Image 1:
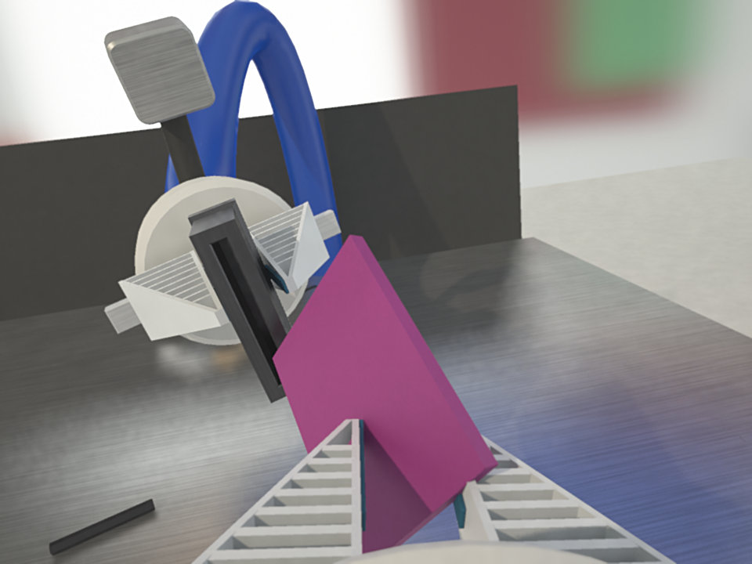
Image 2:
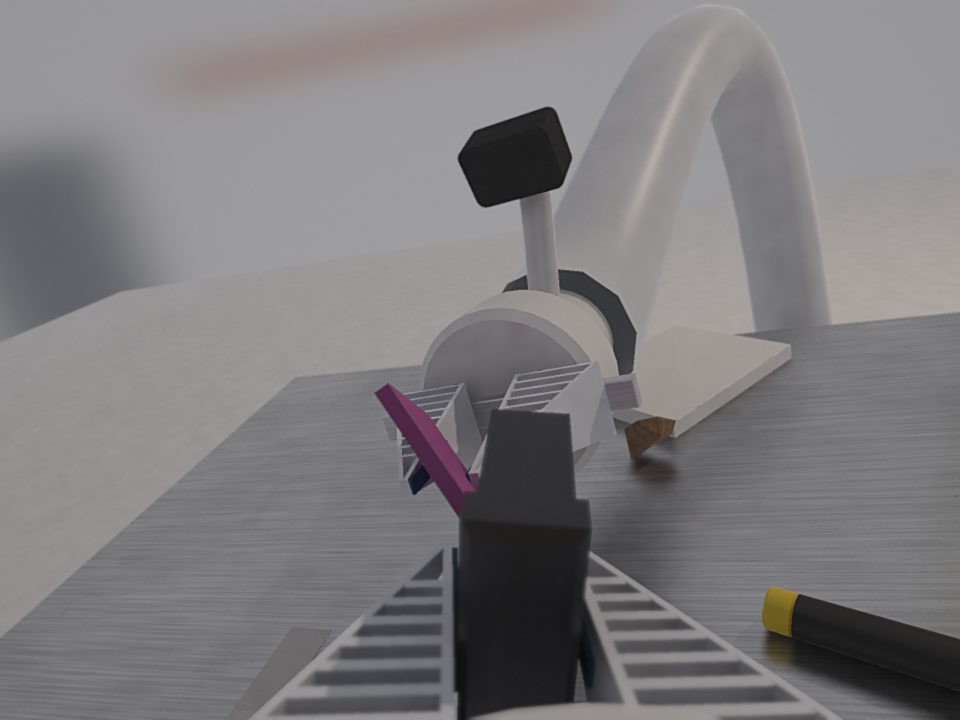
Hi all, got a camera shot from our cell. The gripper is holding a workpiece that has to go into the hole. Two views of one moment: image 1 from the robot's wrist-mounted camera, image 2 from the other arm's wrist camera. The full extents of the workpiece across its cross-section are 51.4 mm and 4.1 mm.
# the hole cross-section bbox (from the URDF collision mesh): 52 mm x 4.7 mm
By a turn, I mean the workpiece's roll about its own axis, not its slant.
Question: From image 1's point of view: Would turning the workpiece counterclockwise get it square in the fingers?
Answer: yes
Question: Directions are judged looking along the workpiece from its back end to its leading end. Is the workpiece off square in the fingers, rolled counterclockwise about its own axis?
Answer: no
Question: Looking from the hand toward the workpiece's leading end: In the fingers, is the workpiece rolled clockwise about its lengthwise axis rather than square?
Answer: yes
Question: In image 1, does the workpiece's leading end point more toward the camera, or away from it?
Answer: away
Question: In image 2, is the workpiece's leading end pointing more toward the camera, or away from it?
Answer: toward
